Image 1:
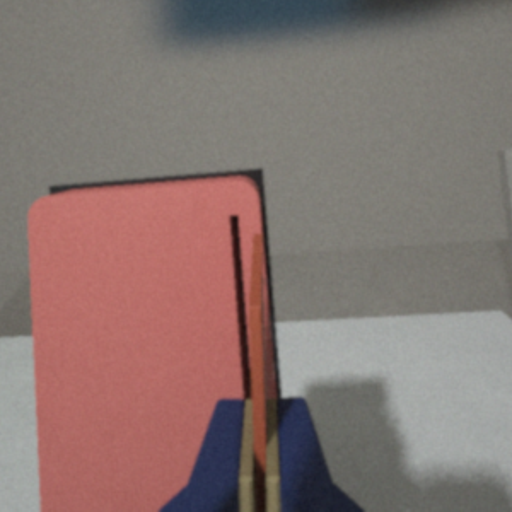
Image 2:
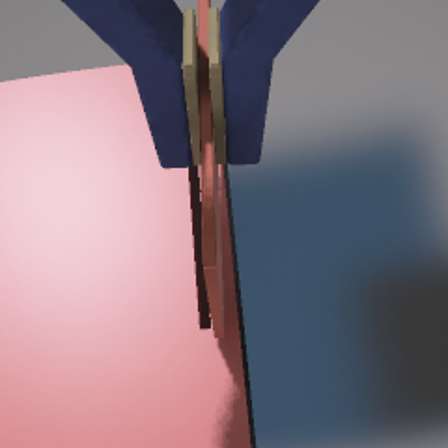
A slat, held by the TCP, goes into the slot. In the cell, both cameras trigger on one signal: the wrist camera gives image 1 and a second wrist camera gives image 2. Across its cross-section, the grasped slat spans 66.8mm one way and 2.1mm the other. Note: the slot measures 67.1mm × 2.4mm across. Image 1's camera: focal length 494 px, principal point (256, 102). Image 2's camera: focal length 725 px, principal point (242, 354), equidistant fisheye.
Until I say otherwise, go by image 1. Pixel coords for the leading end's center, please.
(262, 368)
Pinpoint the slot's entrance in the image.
(244, 347)
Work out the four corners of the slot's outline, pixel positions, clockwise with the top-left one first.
(229, 217), (238, 216), (259, 483), (250, 484)
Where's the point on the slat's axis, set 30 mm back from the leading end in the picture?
(262, 462)
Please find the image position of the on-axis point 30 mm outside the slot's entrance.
(237, 410)
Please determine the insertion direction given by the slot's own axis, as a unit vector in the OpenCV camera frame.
[0.02, 0.08, 1.00]
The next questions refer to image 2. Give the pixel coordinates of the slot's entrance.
(195, 192)
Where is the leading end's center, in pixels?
(214, 189)
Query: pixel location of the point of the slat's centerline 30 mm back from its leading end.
(207, 114)
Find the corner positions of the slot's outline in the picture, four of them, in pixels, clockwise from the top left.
(182, 85), (192, 84), (211, 326), (199, 327)
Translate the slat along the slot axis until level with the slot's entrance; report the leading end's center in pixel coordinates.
(215, 202)
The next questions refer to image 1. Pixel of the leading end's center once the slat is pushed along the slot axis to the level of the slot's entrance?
(262, 359)
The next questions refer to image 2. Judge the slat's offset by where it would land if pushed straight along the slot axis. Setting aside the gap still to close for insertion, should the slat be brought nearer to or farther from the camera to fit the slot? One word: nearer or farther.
farther
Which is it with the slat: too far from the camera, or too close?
Too close to the camera, 3.3 mm.
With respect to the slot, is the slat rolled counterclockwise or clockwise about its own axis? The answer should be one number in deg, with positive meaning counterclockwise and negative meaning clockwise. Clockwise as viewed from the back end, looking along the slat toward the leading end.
-2.9
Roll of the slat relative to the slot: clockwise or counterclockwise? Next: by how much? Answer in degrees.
clockwise, 2.9°
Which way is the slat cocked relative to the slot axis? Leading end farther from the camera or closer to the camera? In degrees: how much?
farther, 6.8°
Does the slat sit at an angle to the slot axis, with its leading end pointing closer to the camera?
no
